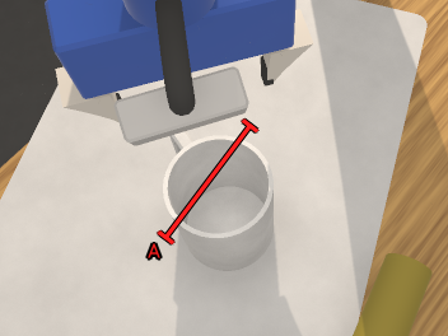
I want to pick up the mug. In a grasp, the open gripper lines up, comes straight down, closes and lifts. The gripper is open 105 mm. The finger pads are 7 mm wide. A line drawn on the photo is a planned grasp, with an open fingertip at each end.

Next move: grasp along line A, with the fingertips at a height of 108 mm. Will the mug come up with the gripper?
No.
